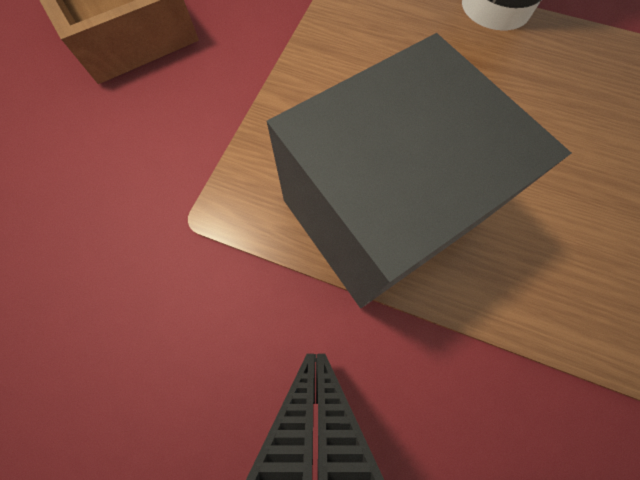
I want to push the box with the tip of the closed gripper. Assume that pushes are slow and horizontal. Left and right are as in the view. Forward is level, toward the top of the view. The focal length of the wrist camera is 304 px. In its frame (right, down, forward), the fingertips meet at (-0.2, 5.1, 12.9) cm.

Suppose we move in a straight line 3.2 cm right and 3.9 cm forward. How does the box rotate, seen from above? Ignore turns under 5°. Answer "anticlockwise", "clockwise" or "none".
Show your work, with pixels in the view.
The push goes from (316, 359) to (385, 269).
In the view, it goes mostly up.
The center of mass is at (395, 182). Projected to the push's height, it's at (386, 200).
The push's line passes right of the center of mass.
Pushing up, right of the center of mass, turns it counterclockwise.
Answer: anticlockwise
